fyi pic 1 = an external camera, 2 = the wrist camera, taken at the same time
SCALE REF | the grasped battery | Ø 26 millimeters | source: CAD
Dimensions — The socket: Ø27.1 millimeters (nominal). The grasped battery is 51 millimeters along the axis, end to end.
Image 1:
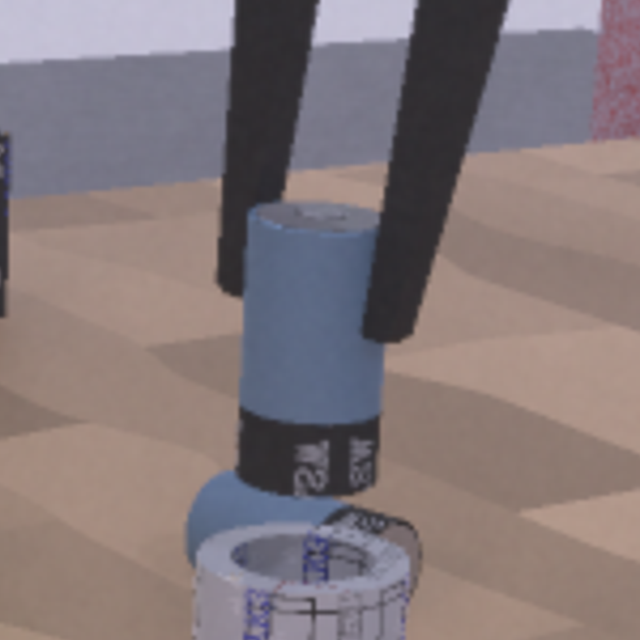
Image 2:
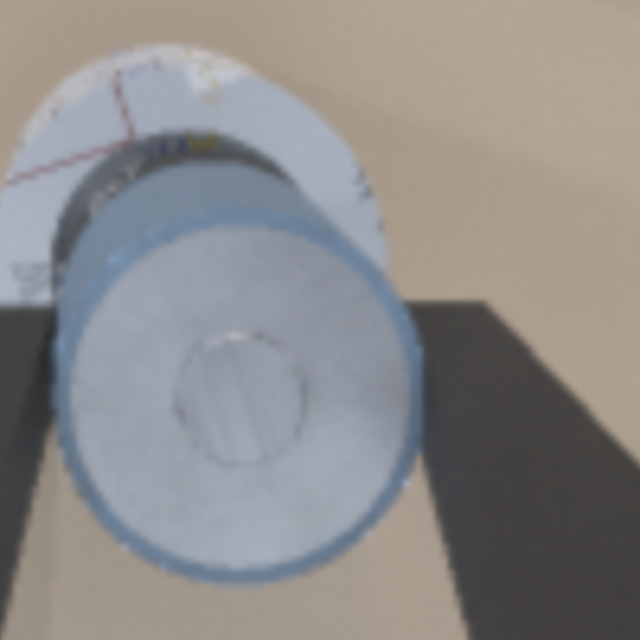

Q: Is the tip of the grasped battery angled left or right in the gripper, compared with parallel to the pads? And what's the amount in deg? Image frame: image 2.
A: left, 3.7 degrees
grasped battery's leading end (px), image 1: (306, 477)
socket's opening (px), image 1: (304, 557)
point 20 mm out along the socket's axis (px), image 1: (309, 456)
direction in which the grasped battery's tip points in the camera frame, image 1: [-0.10, 0.95, 0.30]
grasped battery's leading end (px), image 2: (201, 290)
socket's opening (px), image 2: (187, 267)
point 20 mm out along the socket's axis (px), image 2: (198, 297)
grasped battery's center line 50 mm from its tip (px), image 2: (240, 396)
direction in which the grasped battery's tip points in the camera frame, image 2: [-0.03, 0.04, 1.00]
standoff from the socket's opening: 16 mm
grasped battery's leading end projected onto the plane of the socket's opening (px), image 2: (192, 267)
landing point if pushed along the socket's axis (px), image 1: (301, 557)
